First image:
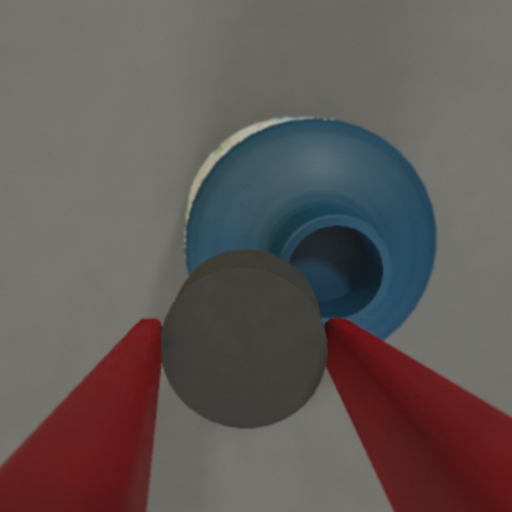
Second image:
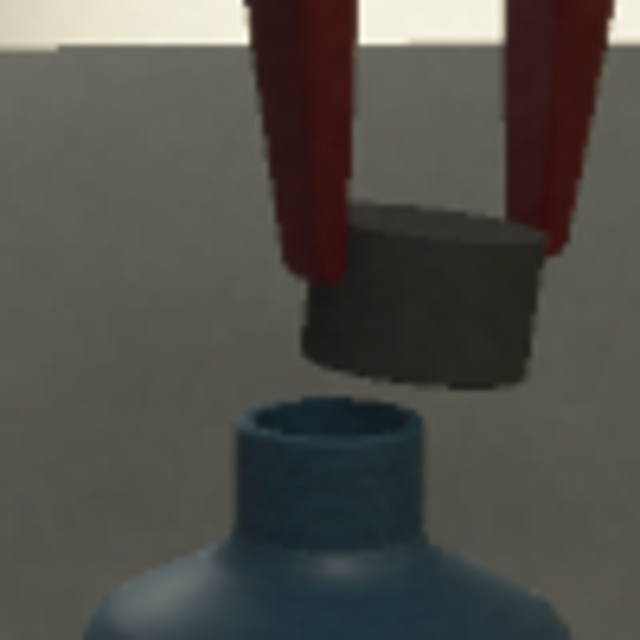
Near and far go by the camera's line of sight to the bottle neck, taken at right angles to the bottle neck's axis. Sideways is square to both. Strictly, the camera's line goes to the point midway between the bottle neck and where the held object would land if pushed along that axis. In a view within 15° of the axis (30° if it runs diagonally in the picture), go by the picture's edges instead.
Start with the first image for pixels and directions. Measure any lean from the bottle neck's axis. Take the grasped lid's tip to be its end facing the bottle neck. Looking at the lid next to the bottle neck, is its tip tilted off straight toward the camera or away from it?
Its tip is tilted off away from the camera.

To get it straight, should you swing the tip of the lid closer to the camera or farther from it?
closer

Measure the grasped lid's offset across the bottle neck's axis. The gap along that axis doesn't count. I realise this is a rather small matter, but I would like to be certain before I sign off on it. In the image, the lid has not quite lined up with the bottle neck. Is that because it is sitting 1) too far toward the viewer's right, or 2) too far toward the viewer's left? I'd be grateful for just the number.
2

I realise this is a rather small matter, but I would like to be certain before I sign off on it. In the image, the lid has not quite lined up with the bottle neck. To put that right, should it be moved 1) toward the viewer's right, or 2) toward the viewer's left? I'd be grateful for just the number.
1

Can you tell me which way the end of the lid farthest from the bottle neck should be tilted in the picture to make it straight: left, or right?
Right

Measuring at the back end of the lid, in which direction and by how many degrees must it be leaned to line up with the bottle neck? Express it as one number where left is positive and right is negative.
-5°

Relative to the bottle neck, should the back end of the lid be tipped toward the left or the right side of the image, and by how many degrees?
Toward the right side, 5 degrees
